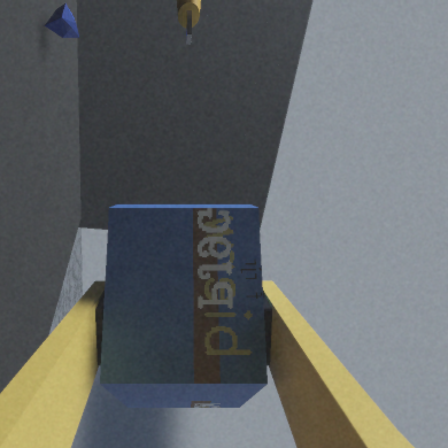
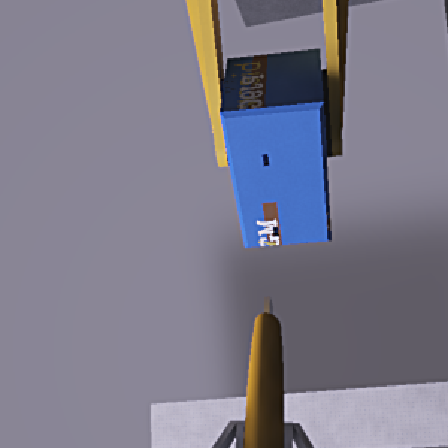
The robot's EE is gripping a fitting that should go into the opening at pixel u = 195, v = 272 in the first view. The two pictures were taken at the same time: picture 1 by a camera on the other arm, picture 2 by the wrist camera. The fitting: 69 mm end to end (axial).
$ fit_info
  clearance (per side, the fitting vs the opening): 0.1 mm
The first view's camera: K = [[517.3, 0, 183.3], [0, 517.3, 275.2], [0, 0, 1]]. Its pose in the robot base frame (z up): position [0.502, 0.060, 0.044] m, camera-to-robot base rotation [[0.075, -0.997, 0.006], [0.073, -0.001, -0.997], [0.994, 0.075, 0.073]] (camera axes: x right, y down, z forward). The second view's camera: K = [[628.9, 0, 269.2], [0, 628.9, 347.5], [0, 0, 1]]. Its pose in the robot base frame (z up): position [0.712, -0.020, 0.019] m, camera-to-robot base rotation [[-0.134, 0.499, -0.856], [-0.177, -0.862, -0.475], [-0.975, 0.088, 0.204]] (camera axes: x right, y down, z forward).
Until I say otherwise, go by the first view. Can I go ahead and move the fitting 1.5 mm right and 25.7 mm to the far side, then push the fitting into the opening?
Not yet. Twist the fitting 5 degrees clockwise, as seen from its rear end. Then make that move, and guide it straight in.
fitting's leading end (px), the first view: (188, 39)
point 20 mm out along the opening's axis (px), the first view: (195, 210)
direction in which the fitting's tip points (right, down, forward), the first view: [0.00, 0.95, -0.33]
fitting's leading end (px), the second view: (268, 301)
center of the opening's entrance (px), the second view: (276, 232)
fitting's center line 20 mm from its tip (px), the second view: (266, 361)
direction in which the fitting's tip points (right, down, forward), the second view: [0.02, -0.75, 0.66]
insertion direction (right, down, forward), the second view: [0.02, -0.75, 0.66]
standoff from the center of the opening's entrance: 60.9 mm
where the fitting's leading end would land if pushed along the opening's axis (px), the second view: (273, 167)
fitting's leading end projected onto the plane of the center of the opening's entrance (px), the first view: (189, 238)
